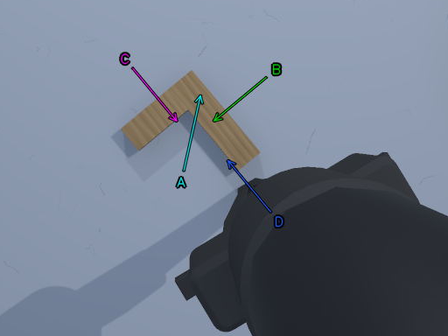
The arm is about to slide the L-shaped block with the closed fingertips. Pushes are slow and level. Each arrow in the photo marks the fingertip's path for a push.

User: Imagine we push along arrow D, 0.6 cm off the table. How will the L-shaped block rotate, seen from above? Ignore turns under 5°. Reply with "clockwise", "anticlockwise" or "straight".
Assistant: straight
